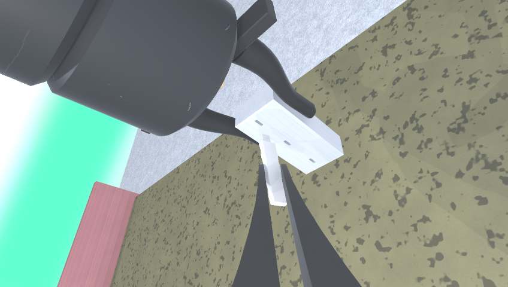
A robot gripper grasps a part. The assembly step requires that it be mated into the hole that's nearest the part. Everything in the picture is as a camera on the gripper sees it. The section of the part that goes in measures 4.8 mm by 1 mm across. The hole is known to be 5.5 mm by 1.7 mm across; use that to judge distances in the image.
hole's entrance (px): [259, 122]
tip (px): [265, 135]
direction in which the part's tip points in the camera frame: [-0.13, -0.78, 0.61]
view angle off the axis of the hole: 45.5°
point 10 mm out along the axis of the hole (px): [259, 136]
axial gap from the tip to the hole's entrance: 9.9 mm
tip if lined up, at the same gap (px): [259, 136]

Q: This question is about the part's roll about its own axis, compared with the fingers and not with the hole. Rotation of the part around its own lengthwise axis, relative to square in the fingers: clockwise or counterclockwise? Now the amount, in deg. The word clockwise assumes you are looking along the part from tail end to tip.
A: Unclear from this view: somewhere between 42.0° clockwise and 4.0° clockwise. A closer look or another angle would help.

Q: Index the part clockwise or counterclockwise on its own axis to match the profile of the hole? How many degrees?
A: Unclear from this view: probably between 33.0° clockwise and 6.0° counterclockwise. A closer look or another angle would help.

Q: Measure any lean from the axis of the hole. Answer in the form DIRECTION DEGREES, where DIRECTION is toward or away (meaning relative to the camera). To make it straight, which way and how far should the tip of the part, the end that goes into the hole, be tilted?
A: away 3.0

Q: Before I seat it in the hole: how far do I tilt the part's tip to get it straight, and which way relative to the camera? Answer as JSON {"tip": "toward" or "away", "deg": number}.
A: {"tip": "away", "deg": 3.0}

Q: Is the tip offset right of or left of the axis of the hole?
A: right

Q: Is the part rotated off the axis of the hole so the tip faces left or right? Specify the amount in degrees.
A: left, 8.0°

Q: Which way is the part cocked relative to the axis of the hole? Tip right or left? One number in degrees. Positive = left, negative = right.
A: 8.0
